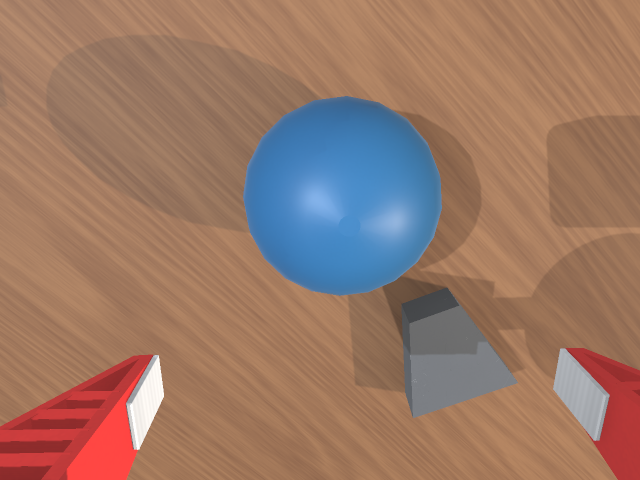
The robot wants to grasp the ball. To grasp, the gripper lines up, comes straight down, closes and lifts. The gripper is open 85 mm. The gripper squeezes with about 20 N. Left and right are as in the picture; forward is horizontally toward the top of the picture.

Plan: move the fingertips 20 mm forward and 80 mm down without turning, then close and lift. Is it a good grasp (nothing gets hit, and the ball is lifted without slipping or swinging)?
Yes
